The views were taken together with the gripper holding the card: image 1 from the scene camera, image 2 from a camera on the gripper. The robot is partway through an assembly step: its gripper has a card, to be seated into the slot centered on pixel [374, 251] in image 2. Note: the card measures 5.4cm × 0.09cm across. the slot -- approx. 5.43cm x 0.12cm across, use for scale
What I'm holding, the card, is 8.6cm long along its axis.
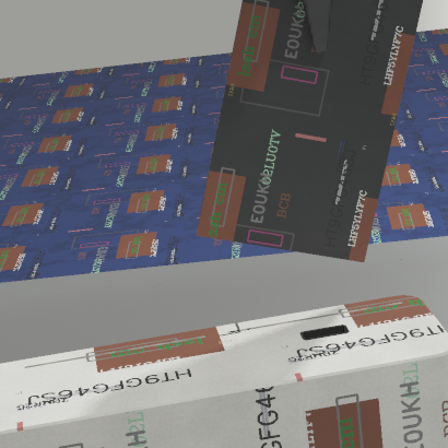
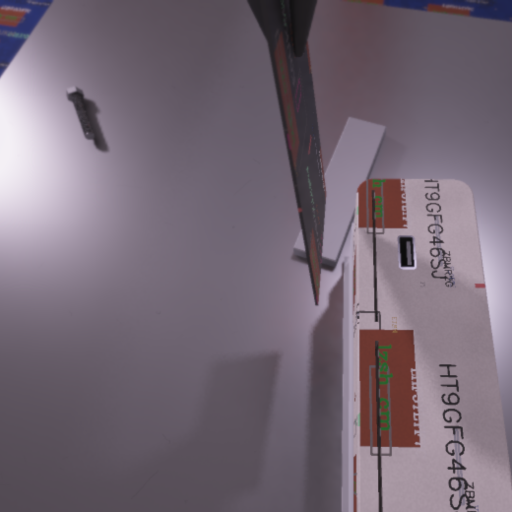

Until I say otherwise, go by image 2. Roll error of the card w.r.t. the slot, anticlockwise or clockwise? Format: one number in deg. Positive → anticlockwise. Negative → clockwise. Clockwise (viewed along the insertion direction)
0
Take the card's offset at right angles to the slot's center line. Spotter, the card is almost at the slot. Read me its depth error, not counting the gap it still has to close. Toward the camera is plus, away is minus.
+6.6 mm
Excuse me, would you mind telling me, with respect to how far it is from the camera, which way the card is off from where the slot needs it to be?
Too near the camera
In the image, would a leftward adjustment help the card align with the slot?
No
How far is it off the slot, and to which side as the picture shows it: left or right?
18.8 mm to the left
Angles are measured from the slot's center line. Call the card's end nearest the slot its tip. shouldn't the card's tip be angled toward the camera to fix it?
no
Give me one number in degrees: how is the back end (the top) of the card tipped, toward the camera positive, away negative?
-19°
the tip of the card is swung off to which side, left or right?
right
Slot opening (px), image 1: (316, 317)
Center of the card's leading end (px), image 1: (281, 249)
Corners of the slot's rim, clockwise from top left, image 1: (231, 331), (399, 302), (400, 303), (231, 332)
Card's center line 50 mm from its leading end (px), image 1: (314, 90)
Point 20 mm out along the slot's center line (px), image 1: (309, 255)
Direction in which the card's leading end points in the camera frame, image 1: [-0.20, 0.96, 0.22]
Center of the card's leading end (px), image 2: (321, 242)
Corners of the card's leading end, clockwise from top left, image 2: (323, 195), (326, 195), (318, 302), (315, 302)
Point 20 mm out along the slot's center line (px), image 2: (379, 224)
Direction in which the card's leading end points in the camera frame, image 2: [0.09, 0.70, 0.71]
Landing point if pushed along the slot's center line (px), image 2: (322, 263)
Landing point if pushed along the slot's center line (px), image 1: (286, 297)
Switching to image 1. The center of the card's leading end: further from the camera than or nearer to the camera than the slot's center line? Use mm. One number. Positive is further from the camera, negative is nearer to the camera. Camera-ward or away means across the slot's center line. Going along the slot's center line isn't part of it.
18.0
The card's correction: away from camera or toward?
Toward the camera.
